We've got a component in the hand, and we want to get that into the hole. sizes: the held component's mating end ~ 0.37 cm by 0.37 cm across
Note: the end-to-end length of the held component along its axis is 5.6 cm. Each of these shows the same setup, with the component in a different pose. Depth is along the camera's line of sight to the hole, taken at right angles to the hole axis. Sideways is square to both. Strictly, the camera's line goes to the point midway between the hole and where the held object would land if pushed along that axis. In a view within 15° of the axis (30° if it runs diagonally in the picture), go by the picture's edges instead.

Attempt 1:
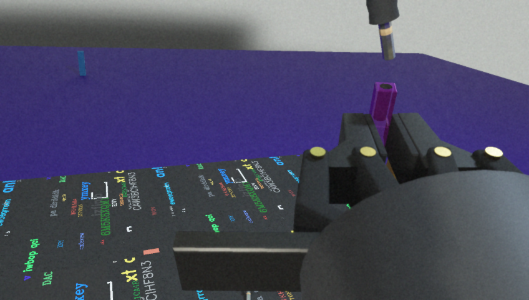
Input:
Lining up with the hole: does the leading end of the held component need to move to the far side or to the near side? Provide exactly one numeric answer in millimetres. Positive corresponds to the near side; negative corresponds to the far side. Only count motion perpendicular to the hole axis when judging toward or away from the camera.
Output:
-3
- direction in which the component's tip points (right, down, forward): [0.31, 0.79, 0.52]

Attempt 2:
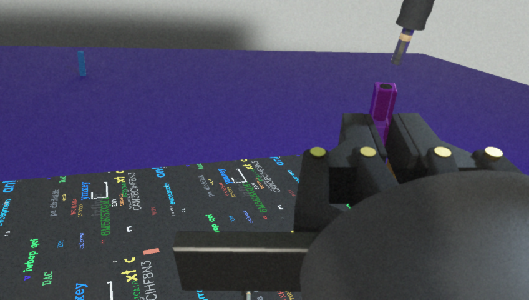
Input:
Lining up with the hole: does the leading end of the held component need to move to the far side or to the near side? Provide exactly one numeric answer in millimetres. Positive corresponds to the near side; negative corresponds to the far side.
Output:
3
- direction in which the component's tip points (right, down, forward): [-0.12, 0.79, 0.60]

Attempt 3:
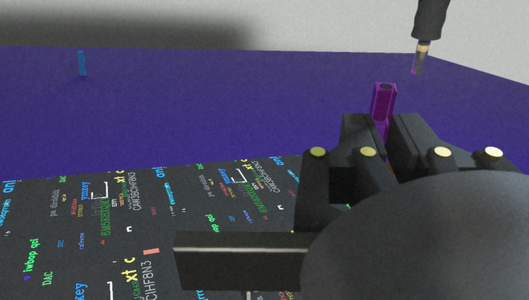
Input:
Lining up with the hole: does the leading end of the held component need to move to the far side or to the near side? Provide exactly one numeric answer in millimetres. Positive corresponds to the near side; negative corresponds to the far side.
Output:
5
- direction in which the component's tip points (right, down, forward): [0.03, 0.80, 0.60]

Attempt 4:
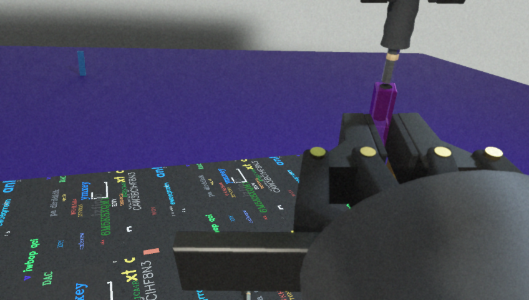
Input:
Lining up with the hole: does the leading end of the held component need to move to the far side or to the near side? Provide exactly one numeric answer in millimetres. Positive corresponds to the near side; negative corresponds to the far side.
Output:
0
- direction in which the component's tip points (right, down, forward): [0.01, 0.81, 0.59]
